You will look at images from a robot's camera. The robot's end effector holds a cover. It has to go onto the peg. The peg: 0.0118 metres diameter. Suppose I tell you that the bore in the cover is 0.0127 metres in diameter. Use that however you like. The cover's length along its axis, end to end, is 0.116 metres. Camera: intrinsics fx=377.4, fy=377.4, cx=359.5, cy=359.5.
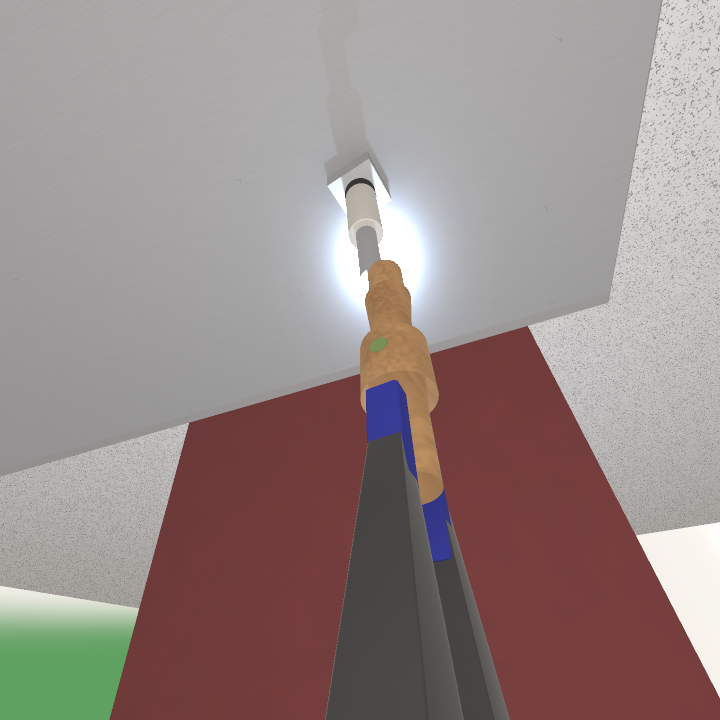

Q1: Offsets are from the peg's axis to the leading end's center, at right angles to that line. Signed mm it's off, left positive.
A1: -6.4 mm
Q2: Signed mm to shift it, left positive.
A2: 6.4 mm
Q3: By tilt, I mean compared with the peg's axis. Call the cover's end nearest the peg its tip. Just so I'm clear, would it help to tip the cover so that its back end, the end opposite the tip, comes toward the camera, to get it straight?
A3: No
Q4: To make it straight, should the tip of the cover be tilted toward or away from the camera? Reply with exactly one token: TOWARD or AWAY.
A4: TOWARD
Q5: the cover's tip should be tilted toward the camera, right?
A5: yes
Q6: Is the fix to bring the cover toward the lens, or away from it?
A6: Away from the lens, 1.8 mm.
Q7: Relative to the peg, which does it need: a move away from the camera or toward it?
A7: away
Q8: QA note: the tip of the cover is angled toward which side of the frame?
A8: Right
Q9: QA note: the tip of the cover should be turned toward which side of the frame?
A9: Left
